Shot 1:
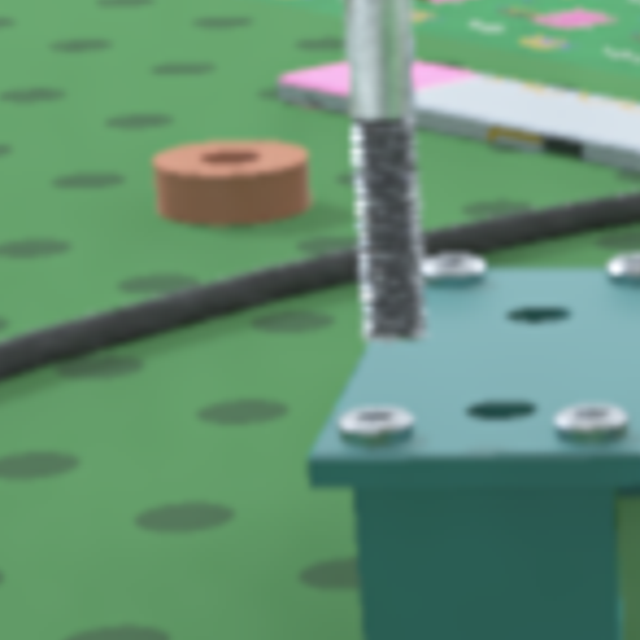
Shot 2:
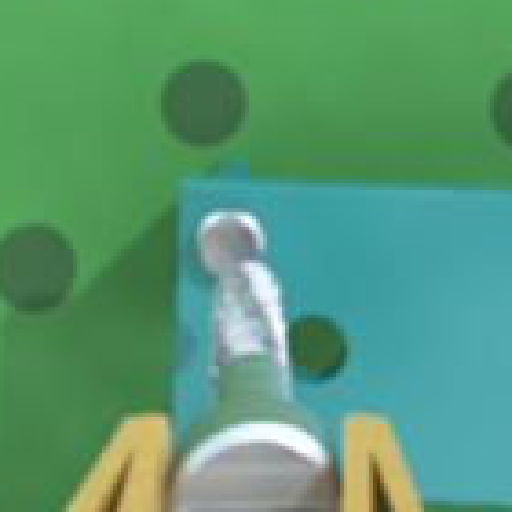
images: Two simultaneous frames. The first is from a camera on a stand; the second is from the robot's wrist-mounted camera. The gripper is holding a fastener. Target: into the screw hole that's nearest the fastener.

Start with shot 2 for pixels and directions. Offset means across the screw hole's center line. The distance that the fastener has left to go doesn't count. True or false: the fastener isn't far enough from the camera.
True

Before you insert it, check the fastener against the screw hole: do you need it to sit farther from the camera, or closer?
Farther

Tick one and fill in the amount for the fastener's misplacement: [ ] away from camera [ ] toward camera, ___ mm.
Toward camera, 7.5 mm

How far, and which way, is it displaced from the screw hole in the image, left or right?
7.2 mm left

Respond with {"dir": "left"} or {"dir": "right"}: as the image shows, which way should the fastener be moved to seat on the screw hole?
{"dir": "right"}

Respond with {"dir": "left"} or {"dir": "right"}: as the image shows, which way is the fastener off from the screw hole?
{"dir": "left"}

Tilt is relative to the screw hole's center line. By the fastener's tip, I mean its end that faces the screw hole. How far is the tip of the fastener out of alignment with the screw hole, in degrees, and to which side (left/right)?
6 degrees, left

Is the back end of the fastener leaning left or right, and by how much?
Right, 6°
